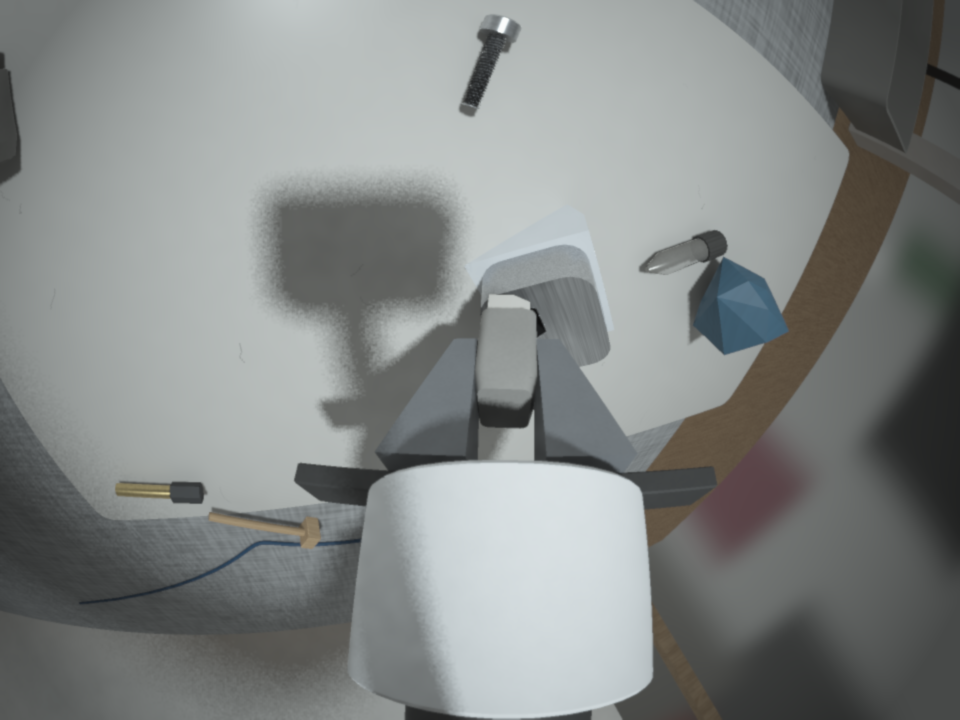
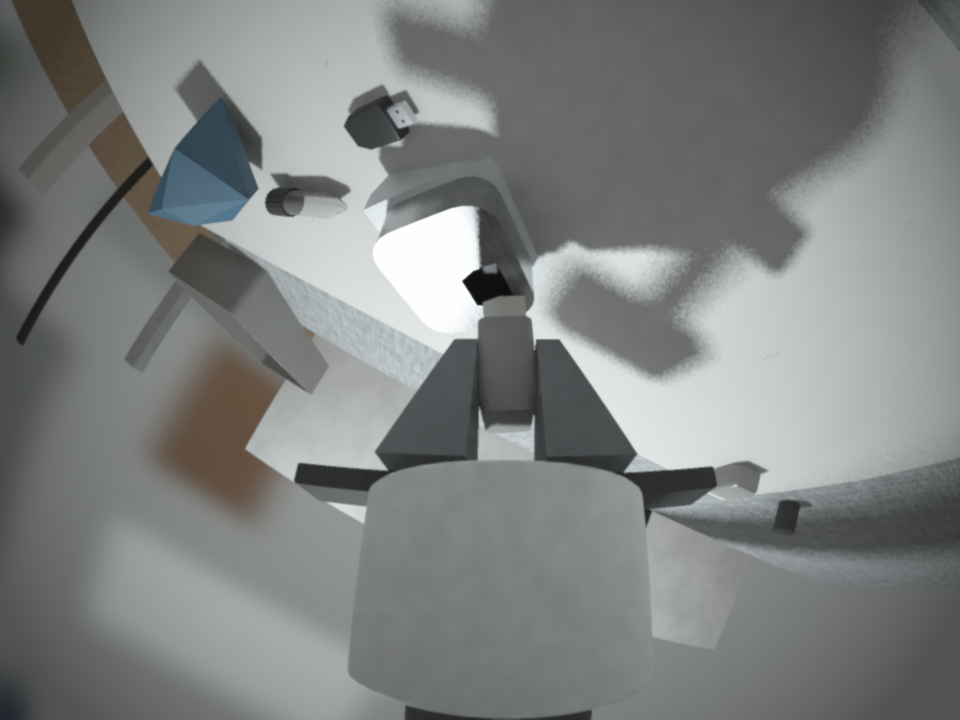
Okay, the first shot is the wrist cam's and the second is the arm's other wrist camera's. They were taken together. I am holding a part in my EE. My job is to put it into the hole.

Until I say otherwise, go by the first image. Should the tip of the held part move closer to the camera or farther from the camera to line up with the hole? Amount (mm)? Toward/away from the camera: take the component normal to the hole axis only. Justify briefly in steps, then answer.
The first image: tip at (509, 315), hole at (523, 324)
The second image: tip at (503, 312), hole at (487, 288)
Let g be the gap along the axis, d the offset away from the first image's camera, and s the offset to the right in the first image
s ≈ -4.9 mm
In the first image it looks -3.2 mm out along the axis: 0.74 g + 0.68 d + 0.02 s = -3.2
In the second image it looks 8.1 mm out along the axis: 0.7 g - 0.71 d + 0.06 s = 8.1
Solving: g = 3.5 mm, d = -8.4 mm
So: farther, 8.4 mm
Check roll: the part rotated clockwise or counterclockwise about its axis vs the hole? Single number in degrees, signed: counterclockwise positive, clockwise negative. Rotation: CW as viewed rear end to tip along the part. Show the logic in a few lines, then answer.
Across its tip, its midline runs from (490, 315) to (529, 316)
Matched to the hole, that would run from (491, 320) to (528, 310)
So it's rolled about 20° clockwise
So: -20
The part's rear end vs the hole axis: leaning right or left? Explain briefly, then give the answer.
Tip at (509, 315)
30 mm back along its center line: (505, 383)
If it were straight, that would be at (509, 389)
The difference has a component of 3.1 px left
At about 3.43 px/mm, that's 3.1 / 3.43 = 0.9 mm
Its rear end leans asin(0.9 / 30) = 2° that way, so its tip points right
So: left
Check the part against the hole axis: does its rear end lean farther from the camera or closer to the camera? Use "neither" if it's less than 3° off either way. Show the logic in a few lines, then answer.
Tip at (509, 315)
30 mm back along its center line: (505, 383)
If it were straight, that would be at (509, 389)
The difference has a component of 5.3 px closer to the camera
At about 1.9 px/mm, that's 5.3 / 1.9 = 2.8 mm
Its rear end leans asin(2.8 / 30) = 5° that way, so its tip points farther from the camera
So: closer
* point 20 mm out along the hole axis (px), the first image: (524, 369)
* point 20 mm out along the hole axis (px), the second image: (486, 335)
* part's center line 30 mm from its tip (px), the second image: (507, 393)
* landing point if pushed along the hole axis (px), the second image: (503, 305)
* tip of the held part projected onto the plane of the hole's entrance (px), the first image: (509, 308)
